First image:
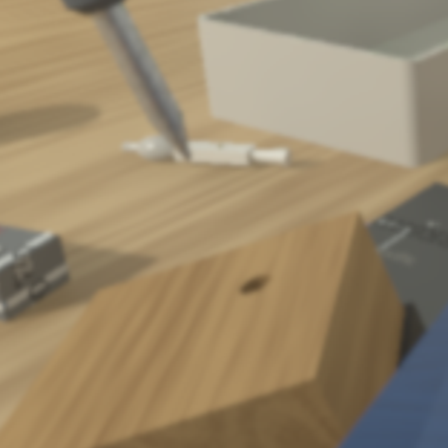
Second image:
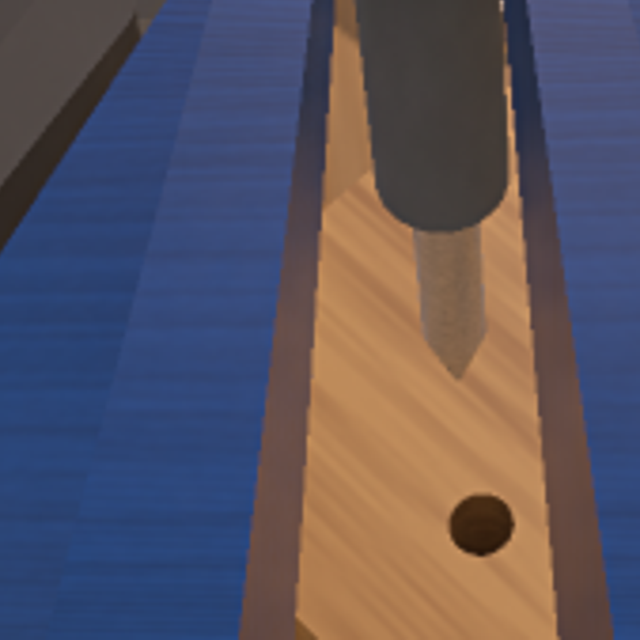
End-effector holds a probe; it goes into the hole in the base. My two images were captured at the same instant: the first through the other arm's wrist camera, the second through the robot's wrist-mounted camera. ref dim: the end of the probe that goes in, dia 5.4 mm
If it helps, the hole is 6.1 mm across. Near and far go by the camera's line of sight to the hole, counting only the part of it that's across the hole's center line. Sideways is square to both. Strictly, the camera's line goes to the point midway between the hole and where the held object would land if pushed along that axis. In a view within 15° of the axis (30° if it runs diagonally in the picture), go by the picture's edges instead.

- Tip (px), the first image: (189, 160)
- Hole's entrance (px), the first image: (255, 284)
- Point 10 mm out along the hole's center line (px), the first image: (232, 240)
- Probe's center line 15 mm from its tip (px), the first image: (147, 83)
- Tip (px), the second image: (458, 376)
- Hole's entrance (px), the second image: (481, 524)
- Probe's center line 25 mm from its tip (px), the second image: (445, 215)
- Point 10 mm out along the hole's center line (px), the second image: (473, 472)
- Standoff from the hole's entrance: 27.1 mm
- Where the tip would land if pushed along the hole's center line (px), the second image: (481, 524)
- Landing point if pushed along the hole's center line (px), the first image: (255, 284)
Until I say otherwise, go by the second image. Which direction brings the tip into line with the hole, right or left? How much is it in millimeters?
0.0 mm
